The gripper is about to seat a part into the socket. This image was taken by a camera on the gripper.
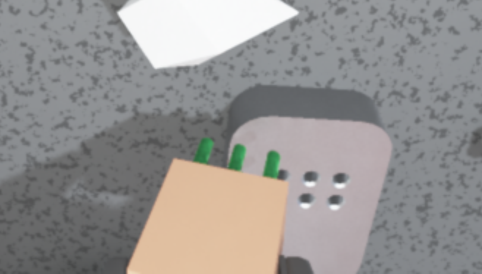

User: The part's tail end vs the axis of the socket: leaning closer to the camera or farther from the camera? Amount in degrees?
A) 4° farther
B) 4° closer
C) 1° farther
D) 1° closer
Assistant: B
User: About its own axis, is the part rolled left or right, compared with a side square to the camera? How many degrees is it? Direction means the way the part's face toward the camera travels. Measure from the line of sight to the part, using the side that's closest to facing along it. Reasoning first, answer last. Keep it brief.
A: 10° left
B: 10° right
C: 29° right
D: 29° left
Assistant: Across its tip, its midline runs from (202, 154) to (277, 170)
Square to the camera, that would run from (203, 149) to (276, 175)
So it's rolled about 10° left
=> A
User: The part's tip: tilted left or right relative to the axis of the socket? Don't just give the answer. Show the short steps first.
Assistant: Tip at (239, 162)
20 mm back along its center line: (219, 235)
If it were straight, that would be at (244, 240)
The difference has a component of 24.1 px left
At about 4.89 px/mm, that's 24.1 / 4.89 = 4.9 mm
Its tail end leans asin(4.9 / 20) = 14° that way, so its tip points right
=> right
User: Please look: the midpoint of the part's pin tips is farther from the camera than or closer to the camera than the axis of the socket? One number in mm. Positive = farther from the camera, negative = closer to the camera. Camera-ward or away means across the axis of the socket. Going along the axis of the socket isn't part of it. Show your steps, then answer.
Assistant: Tip at (239, 162), socket at (308, 189)
Gap along the axis ≈ 9.7 mm
Pushed straight in, it lands at (237, 132)
Its miss has a component of 65.1 px closer to the camera
Scale that way ≈ 2.88 px/mm
Offset = 65.1 / 2.88 = 22.6 mm
=> -22.6
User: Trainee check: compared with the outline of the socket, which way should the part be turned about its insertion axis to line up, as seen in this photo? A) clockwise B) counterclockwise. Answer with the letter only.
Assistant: A
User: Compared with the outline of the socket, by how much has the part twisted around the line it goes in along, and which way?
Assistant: Anticlockwise, 4°.
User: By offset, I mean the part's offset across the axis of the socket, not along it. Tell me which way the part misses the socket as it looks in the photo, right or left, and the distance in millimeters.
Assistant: Left, 16.3 millimeters
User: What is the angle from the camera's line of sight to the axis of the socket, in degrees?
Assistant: 50
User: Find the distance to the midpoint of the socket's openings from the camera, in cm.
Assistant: 16.6 cm
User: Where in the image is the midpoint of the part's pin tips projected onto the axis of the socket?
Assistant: (315, 221)
